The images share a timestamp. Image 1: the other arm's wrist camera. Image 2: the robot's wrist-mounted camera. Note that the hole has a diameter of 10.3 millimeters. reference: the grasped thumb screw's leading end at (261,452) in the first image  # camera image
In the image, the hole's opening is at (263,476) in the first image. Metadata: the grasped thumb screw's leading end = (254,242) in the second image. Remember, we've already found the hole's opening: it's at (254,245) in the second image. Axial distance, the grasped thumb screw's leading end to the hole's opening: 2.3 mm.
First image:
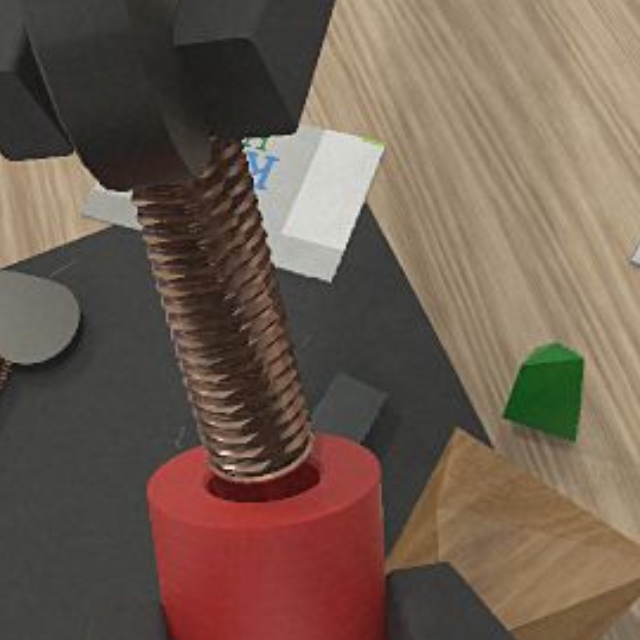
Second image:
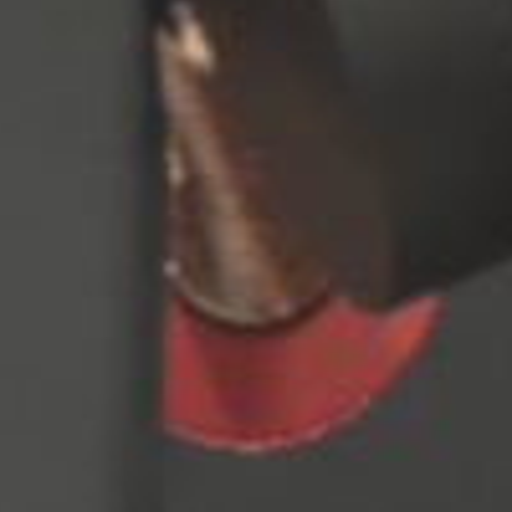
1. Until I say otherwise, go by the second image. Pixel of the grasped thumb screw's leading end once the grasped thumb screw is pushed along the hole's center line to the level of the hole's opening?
(254,247)
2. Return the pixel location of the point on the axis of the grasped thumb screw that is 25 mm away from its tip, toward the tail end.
(247,43)
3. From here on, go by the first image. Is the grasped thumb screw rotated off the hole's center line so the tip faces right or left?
right
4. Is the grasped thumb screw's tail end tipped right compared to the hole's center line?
no
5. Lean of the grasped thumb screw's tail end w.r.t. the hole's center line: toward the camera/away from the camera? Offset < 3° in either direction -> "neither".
toward
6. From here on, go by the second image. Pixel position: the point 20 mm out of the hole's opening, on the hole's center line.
(253,199)
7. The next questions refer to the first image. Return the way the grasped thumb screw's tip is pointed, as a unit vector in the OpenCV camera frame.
[0.29, 0.86, 0.43]
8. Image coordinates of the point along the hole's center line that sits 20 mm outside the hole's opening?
(240,261)
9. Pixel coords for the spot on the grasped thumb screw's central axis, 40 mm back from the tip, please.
(146,27)
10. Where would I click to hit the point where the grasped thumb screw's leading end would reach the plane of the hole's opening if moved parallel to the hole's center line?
(263,475)
